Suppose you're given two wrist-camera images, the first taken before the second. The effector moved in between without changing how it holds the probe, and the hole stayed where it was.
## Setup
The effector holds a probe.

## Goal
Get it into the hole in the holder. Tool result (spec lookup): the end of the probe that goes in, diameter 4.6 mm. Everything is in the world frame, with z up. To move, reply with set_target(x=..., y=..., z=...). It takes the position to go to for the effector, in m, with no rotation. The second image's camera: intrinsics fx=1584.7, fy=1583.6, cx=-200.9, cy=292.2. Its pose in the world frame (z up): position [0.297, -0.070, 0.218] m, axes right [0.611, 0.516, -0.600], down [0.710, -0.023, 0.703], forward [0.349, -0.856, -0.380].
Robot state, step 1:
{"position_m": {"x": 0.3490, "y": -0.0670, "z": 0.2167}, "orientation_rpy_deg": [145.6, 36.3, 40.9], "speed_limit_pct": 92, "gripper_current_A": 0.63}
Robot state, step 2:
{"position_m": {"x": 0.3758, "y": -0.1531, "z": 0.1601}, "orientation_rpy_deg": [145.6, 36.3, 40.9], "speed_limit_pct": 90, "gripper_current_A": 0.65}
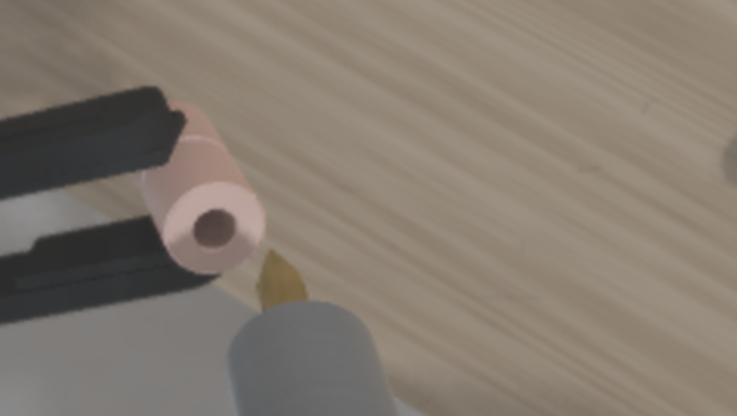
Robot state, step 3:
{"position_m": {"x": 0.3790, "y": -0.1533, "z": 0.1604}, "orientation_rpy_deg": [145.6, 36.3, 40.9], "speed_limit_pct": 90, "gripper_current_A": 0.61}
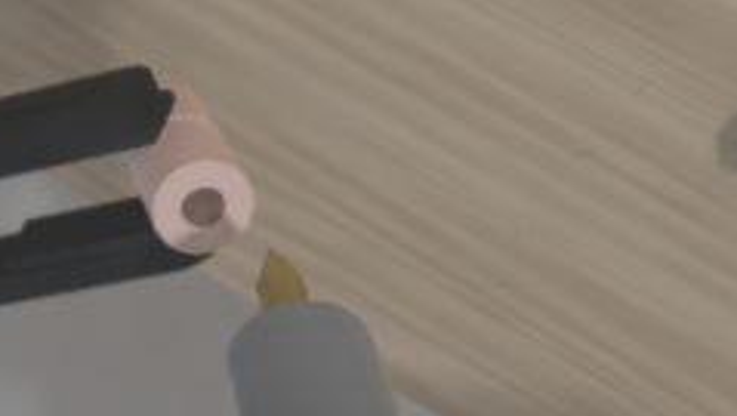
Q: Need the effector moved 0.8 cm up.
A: set_target(x=0.3790, y=-0.1533, z=0.1684)
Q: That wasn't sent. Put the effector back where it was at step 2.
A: set_target(x=0.3758, y=-0.1531, z=0.1601)
